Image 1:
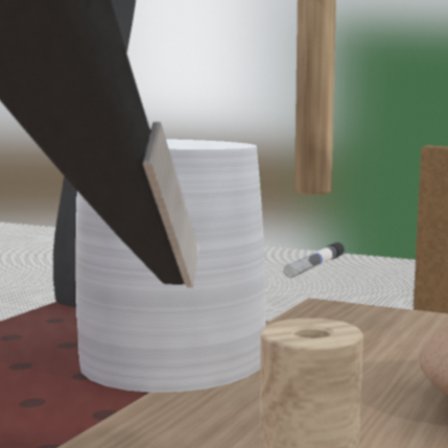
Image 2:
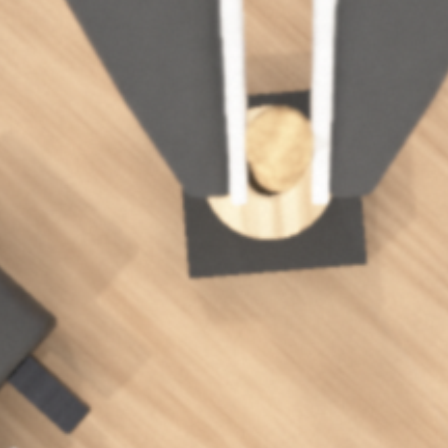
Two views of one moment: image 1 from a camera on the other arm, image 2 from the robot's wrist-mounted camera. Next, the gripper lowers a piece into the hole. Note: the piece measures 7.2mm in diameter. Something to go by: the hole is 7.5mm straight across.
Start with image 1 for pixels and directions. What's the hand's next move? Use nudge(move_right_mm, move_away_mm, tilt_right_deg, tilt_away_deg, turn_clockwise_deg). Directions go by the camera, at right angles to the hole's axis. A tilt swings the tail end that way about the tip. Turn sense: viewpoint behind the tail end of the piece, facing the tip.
nudge(0.5, -1.7, 0, 0, 0)
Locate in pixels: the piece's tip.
(312, 192)
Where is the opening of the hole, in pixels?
(312, 331)
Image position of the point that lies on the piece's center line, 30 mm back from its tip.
(316, 32)
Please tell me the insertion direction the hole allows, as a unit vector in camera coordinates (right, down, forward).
[-0.04, 0.97, 0.22]
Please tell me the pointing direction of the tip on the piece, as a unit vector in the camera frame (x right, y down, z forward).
[-0.03, 0.97, 0.23]
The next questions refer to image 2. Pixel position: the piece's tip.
(279, 165)
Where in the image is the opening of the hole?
(268, 172)
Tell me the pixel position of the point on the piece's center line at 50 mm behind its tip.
(279, 143)
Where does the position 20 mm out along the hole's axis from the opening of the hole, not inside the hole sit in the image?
(267, 166)
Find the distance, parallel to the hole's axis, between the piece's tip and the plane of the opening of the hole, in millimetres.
27.9 mm
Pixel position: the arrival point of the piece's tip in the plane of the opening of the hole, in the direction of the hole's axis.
(279, 173)
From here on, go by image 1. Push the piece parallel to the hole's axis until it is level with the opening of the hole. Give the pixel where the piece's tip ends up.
(309, 329)
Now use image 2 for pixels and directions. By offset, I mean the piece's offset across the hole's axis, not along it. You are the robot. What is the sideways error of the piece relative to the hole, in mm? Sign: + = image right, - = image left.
+1.7 mm
